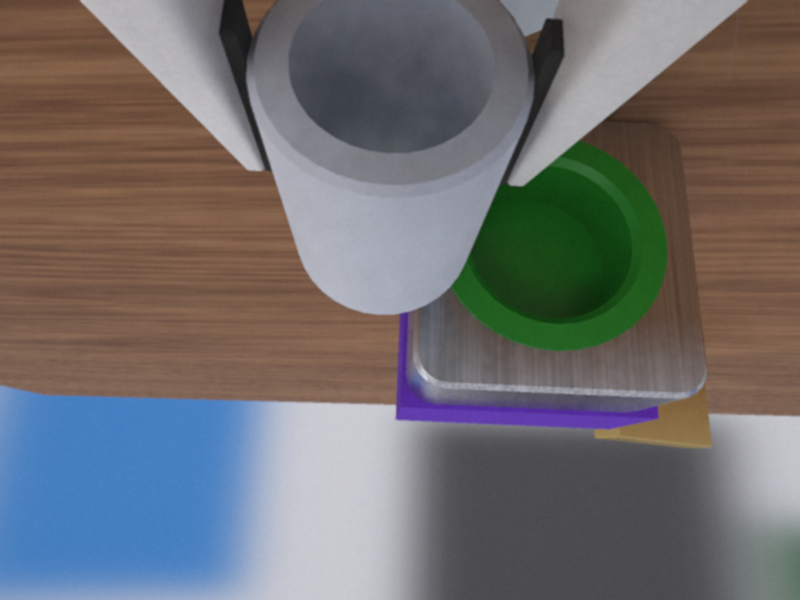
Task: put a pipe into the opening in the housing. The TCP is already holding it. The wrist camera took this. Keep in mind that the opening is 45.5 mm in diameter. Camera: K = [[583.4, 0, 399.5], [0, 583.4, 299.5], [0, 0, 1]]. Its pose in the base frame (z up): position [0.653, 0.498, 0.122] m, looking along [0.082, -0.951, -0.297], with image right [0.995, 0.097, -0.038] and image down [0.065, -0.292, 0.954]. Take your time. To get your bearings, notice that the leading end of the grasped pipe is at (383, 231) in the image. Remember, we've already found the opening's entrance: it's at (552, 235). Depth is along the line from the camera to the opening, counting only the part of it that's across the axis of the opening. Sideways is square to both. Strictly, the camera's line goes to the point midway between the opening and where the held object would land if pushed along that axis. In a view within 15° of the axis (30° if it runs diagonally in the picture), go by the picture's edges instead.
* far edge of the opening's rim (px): (577, 168)
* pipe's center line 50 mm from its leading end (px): (390, 91)
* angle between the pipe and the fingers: 0°
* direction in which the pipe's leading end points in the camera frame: [-0.05, 0.30, 0.95]
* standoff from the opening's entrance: 21.6 mm
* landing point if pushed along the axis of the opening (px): (382, 264)
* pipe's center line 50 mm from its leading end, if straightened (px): (390, 91)
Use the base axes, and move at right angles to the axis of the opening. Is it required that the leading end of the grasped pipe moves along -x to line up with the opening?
no
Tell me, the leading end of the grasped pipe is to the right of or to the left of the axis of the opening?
left
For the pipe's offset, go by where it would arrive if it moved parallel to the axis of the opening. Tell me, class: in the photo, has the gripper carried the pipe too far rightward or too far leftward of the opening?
It has carried it too far leftward.
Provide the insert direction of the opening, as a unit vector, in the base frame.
[0.05, -1.00, 0.00]
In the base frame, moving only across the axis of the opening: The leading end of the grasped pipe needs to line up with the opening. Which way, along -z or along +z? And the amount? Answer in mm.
-z, 10.7 mm
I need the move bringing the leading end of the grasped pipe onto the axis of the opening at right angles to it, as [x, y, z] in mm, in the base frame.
[45.7, 2.4, -10.7]
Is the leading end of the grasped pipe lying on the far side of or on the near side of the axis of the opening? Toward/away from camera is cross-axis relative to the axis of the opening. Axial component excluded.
near side
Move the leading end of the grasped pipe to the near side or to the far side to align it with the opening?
far side
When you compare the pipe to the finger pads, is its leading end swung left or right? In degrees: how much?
0°
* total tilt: 0°
